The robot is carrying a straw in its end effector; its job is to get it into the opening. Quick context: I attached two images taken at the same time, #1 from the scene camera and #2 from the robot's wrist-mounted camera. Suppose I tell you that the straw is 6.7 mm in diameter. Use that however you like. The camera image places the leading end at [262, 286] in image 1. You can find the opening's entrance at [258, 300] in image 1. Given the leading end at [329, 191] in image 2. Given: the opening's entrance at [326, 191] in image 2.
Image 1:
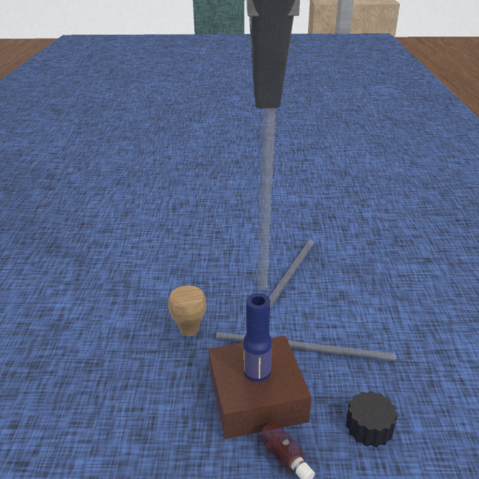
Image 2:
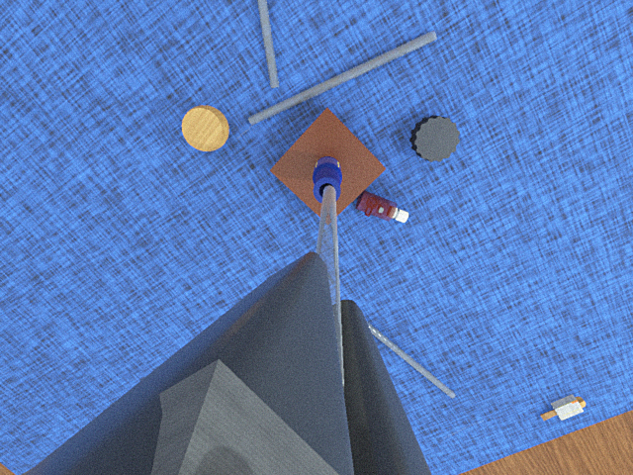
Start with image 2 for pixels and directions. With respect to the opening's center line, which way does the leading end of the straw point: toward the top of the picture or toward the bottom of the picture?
Down

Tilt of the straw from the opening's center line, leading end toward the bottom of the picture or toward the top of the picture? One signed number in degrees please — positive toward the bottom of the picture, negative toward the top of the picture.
+2.7

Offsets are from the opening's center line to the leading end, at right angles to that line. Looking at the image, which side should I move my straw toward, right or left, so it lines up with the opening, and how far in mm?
Left, 1.4 mm

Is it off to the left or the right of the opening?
right

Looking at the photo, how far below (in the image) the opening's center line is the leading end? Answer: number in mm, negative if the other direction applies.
-2.4

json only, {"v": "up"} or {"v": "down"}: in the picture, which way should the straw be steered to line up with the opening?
{"v": "down"}
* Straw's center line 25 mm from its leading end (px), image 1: [263, 254]
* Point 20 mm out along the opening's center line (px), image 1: [258, 277]
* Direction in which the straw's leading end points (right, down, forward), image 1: [-0.01, 0.86, 0.51]
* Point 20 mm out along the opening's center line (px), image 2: [326, 200]
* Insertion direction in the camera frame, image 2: [0.03, -0.36, 0.93]
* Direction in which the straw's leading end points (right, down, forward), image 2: [0.04, -0.32, 0.95]
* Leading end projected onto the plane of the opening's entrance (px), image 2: [329, 187]
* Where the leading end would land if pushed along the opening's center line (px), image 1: [261, 299]

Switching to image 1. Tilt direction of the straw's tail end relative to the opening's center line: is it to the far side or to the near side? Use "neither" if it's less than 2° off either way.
Far side

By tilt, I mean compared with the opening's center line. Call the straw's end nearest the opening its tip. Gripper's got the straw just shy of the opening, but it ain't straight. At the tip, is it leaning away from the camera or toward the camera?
Toward
